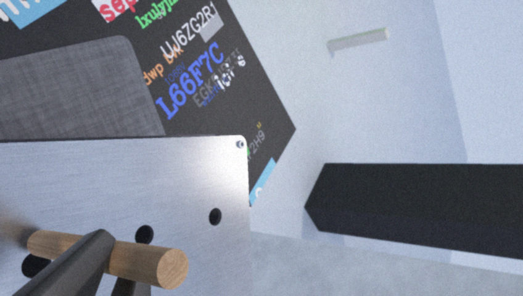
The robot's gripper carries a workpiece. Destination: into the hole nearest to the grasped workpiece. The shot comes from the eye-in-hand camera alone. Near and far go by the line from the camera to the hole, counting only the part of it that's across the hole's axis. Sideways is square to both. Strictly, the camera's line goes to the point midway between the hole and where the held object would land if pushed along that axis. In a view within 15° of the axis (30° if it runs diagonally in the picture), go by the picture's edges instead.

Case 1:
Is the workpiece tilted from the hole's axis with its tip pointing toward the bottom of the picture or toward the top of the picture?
Down

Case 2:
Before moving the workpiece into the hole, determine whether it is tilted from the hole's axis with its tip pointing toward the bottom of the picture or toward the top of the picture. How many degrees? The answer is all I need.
Down, 3.3°

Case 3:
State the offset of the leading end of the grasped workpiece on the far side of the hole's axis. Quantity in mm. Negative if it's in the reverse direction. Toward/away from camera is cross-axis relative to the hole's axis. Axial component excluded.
-5.1
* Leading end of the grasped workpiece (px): (41, 242)
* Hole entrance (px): (36, 264)
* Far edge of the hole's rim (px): (48, 269)
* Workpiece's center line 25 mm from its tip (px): (73, 249)
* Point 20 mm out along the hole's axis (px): (59, 275)
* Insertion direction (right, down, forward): [-0.77, 0.02, 0.63]
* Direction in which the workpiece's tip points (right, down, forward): [-0.78, 0.08, 0.62]
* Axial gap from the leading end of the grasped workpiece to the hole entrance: 5.0 mm
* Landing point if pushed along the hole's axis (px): (36, 240)
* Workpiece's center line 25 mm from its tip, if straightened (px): (71, 253)
